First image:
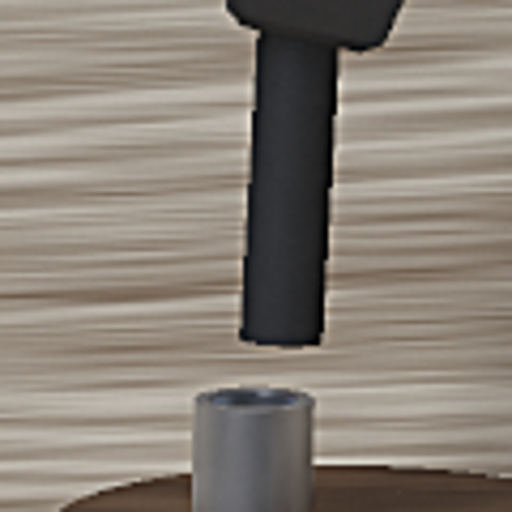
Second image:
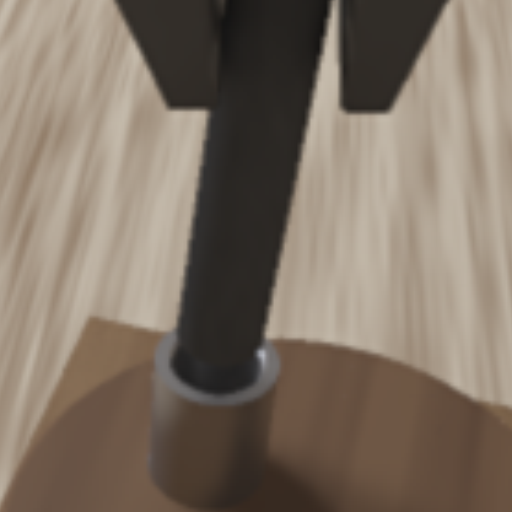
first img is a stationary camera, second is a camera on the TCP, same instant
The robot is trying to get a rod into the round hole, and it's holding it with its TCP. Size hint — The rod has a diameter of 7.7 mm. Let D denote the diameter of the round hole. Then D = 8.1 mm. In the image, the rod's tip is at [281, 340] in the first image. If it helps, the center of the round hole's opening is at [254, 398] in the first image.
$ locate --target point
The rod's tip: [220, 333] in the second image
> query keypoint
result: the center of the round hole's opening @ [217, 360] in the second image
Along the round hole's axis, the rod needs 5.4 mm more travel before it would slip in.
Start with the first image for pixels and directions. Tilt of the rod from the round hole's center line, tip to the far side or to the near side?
near side
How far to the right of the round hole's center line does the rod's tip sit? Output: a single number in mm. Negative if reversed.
2.4
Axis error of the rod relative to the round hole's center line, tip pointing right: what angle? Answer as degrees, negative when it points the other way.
-2
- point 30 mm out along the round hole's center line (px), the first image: [260, 75]
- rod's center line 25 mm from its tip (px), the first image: [296, 70]
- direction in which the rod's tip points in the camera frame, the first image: [-0.06, 1.00, -0.02]
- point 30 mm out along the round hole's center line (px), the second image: [247, 76]
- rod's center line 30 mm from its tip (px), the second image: [271, 42]
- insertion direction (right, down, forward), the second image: [-0.11, 0.78, 0.61]
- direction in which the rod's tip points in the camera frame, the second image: [-0.16, 0.75, 0.64]
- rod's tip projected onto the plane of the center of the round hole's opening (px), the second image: [215, 378]
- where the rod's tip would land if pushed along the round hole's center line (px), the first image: [279, 398]
